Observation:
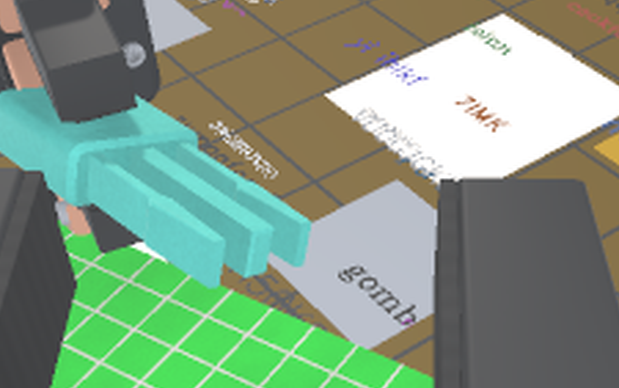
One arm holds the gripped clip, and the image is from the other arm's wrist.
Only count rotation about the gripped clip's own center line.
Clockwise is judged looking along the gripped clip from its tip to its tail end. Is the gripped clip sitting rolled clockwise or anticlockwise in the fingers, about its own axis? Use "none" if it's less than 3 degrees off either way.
Clockwise

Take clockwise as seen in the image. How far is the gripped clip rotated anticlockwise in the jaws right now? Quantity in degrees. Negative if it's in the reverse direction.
-22

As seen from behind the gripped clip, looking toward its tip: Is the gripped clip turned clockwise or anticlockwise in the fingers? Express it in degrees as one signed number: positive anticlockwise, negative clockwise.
+22
